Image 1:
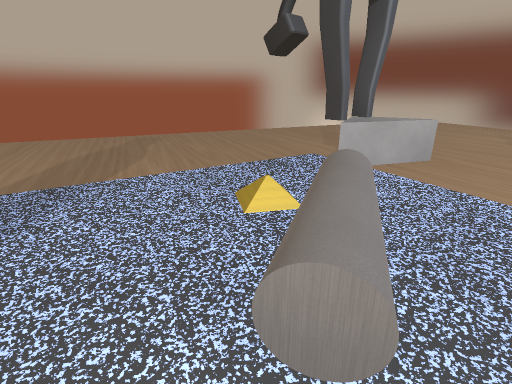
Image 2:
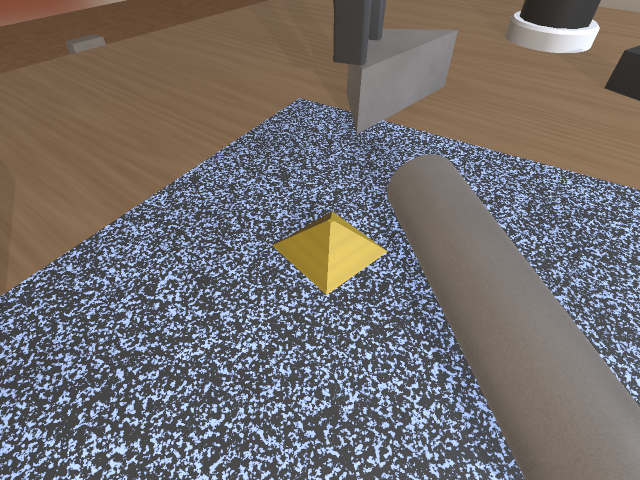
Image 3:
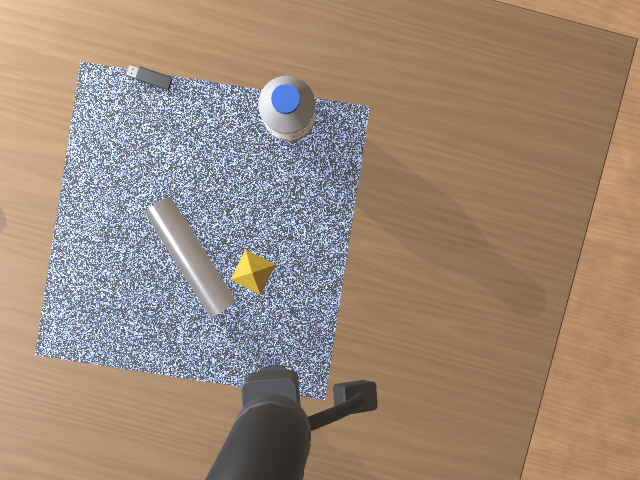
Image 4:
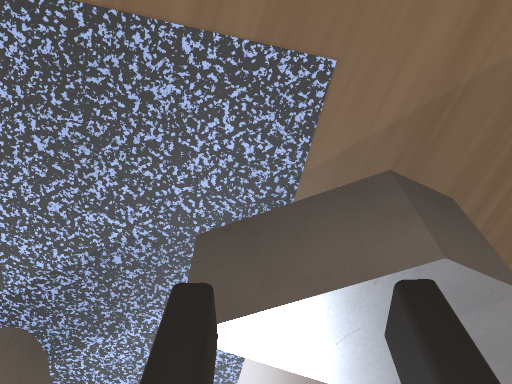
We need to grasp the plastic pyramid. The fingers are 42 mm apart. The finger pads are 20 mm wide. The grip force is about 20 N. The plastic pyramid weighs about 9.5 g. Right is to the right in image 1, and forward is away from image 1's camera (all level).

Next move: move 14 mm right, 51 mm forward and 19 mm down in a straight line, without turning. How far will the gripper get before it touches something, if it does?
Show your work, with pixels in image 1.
Path of the gripper's tip: [349, 118] to [346, 129]
Height above the table: 47 mm to 28 mm
After 6 mm, a finger hits the trapezoidal solid steel block at [351, 117].
Answer: About 6 mm
